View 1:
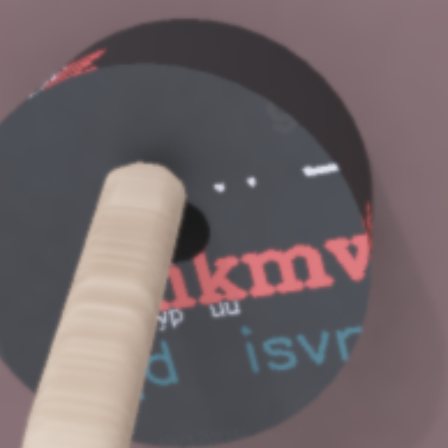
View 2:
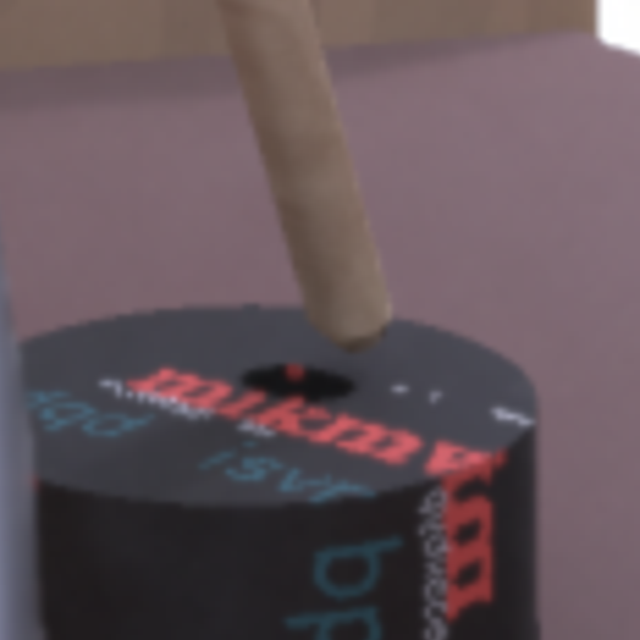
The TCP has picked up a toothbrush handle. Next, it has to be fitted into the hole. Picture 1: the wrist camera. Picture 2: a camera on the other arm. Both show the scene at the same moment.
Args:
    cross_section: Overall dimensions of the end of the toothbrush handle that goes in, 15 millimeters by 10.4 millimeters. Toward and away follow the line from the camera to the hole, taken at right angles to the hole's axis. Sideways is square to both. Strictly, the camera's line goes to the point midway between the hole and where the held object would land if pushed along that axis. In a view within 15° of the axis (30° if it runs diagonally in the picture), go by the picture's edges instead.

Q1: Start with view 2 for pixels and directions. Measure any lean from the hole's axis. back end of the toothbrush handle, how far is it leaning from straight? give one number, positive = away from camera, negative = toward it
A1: -12°
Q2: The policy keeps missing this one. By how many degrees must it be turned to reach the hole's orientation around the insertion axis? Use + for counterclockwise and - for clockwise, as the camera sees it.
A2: 21°
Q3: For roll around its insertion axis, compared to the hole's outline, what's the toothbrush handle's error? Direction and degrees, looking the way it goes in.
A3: Clockwise 21°
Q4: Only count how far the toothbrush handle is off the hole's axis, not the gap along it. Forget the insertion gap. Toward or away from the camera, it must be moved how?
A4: Toward the camera
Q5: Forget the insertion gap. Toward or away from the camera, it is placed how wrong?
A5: Too far away from the camera
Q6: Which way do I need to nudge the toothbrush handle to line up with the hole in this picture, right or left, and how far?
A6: Left, 9 mm
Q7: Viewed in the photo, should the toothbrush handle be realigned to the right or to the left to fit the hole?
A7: Left
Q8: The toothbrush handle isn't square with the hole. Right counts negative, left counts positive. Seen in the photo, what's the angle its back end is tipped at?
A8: 13°
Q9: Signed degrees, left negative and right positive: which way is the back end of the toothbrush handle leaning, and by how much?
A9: -13°
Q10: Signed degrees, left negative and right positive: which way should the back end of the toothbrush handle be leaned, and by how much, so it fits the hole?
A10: +13°
